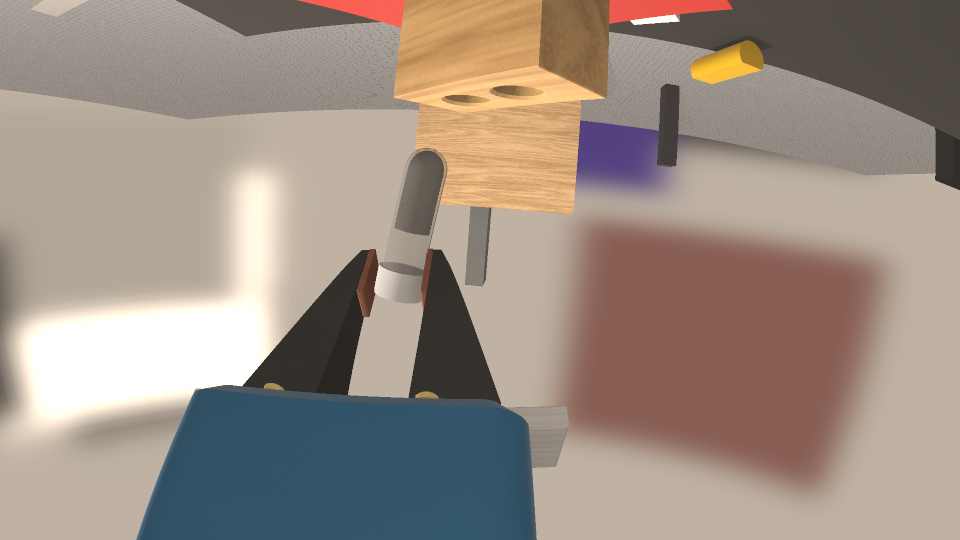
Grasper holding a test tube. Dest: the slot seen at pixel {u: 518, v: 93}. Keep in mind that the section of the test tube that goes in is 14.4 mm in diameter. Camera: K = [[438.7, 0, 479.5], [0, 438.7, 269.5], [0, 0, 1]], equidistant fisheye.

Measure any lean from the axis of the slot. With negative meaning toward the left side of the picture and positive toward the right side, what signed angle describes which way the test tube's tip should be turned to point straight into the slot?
-9.4°
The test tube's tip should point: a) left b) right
a
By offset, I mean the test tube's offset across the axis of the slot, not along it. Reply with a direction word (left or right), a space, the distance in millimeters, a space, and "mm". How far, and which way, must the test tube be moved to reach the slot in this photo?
right 27.4 mm
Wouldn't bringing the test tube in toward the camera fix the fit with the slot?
Yes
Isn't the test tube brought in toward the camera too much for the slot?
No
